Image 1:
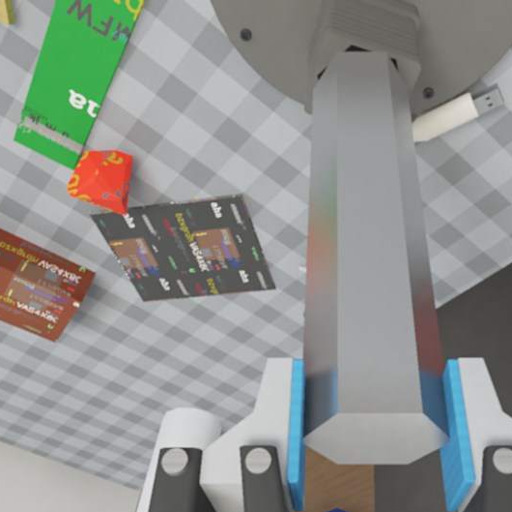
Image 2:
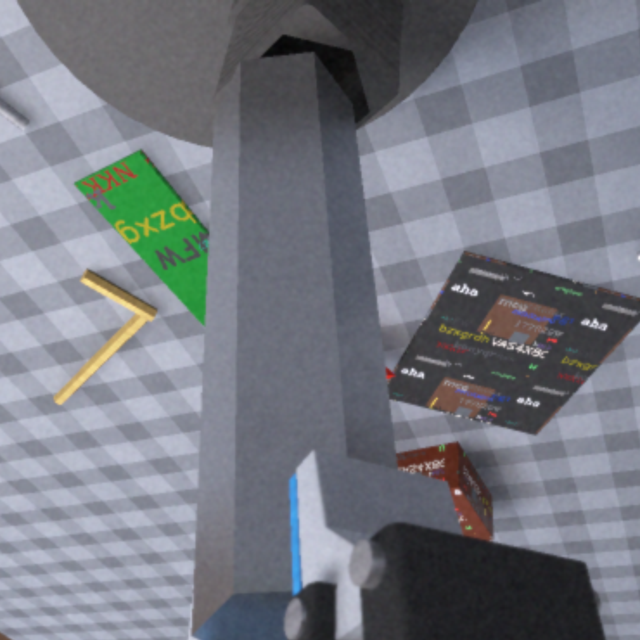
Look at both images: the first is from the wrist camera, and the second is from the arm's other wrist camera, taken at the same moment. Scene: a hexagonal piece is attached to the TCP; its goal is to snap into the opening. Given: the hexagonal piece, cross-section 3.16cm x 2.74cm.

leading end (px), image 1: [360, 89]
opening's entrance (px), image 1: [360, 89]
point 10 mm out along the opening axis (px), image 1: [360, 103]
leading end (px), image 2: [282, 111]
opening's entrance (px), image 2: [303, 96]
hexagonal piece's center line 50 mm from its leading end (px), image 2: [288, 267]
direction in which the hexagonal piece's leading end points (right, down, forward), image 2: [0.00, -0.80, 0.60]
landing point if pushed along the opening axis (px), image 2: [286, 89]
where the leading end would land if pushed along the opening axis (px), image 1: [360, 77]
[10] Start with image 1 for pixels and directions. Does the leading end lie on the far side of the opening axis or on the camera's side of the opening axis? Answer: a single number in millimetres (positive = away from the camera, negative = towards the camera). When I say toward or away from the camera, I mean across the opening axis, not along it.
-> -4.3
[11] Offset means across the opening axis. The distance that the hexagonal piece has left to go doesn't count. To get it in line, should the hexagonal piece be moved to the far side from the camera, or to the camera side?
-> To the far side from the camera, 4.3 mm.
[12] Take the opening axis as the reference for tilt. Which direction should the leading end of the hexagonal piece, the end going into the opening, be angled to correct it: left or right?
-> right
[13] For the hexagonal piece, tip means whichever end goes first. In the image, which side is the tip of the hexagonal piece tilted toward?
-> Left
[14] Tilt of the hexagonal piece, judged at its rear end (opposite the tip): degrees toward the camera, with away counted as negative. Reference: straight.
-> -7°
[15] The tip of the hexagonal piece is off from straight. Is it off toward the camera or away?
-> toward
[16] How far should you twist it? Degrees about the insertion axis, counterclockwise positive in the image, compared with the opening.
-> -17
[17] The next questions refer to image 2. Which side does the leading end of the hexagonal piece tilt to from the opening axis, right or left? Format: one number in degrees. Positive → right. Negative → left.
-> -8
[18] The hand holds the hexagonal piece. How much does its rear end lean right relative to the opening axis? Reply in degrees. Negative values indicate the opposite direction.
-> 8
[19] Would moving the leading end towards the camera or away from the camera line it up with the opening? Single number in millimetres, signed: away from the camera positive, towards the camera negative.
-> 1.0
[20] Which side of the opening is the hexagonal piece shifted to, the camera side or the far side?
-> The camera side, 1.0 mm.
